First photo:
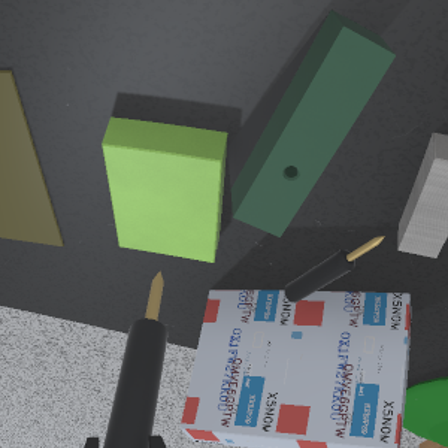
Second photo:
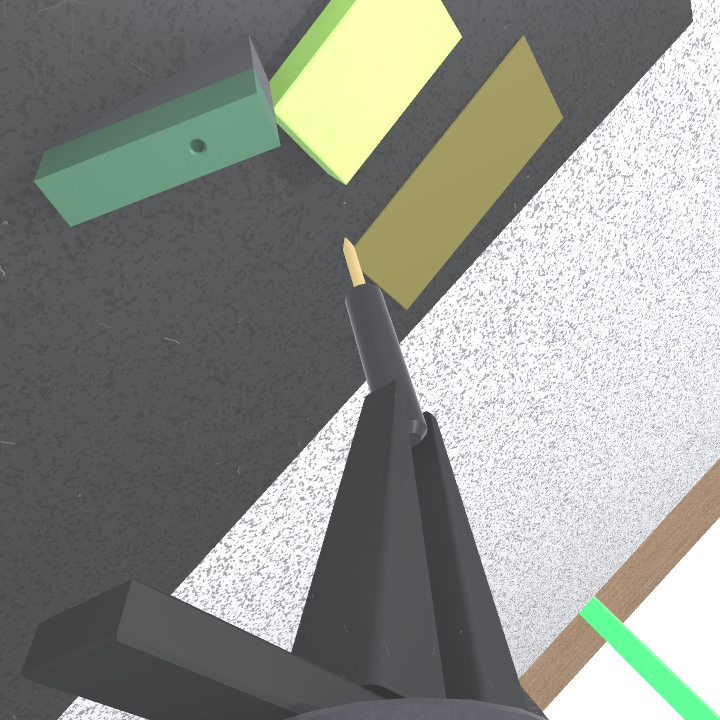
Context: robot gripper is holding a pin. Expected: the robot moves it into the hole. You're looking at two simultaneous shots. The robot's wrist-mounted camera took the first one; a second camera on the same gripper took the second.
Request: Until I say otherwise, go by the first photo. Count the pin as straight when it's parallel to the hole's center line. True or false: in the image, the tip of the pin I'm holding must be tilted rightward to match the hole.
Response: False
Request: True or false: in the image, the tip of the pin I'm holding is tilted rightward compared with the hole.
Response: True
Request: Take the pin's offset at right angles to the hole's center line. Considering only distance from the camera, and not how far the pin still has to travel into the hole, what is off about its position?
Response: It is too far from the camera
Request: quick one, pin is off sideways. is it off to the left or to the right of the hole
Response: to the left
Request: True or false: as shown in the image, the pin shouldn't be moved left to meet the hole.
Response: True
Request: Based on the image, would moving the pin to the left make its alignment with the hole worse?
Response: Yes
